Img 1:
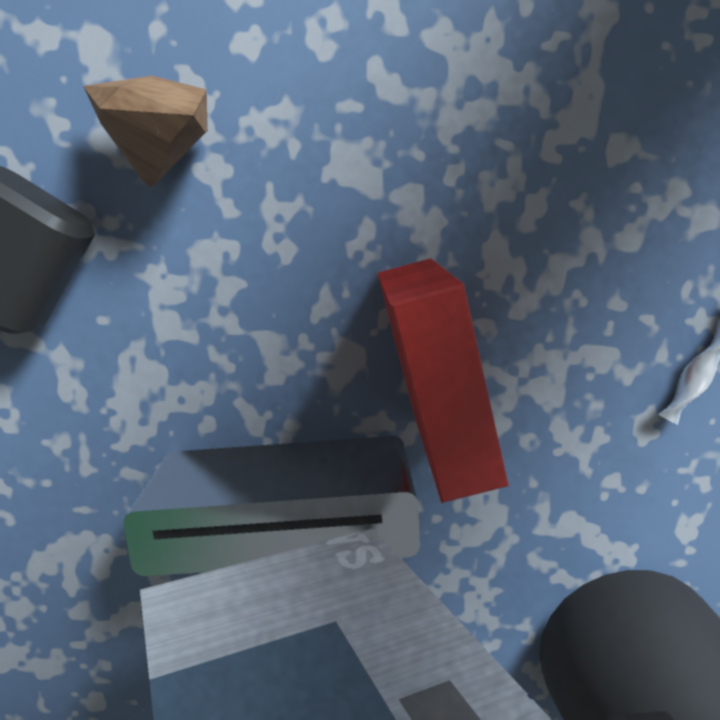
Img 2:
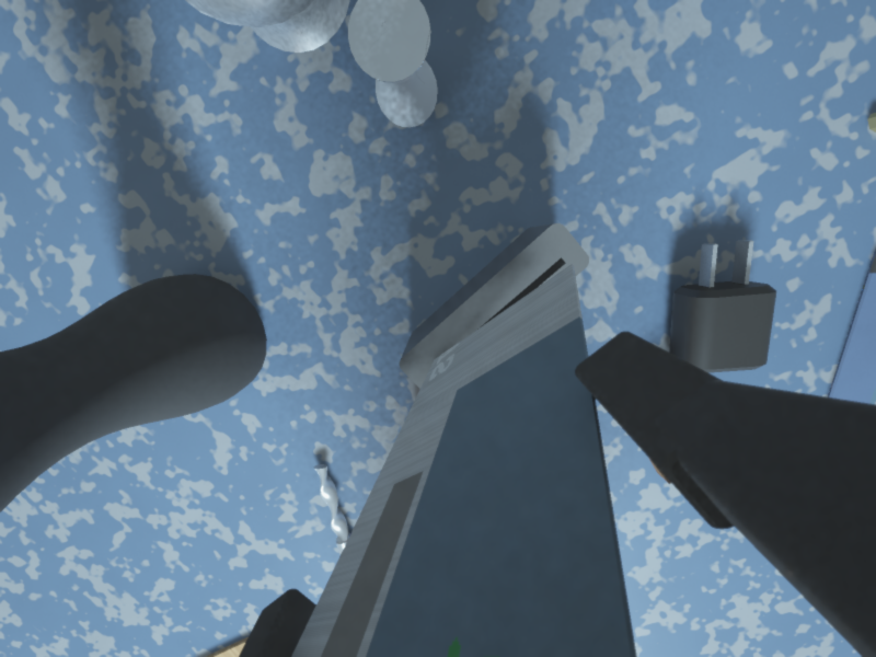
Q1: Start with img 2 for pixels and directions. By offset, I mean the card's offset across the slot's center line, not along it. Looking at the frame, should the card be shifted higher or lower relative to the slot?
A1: Lower

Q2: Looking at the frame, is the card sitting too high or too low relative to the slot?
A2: Too high

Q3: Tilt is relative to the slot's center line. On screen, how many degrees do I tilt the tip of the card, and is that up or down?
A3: 16°, down

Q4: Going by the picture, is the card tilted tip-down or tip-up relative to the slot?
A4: tip-up

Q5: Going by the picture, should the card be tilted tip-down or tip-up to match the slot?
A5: tip-down

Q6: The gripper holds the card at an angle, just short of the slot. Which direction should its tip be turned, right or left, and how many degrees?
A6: Left, 13 degrees

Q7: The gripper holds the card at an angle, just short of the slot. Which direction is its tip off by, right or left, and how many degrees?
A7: Right, 13 degrees

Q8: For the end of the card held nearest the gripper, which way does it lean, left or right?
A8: left

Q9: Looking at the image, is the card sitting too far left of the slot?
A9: Yes

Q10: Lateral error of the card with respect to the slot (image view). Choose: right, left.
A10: Left

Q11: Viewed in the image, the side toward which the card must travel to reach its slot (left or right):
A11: Right
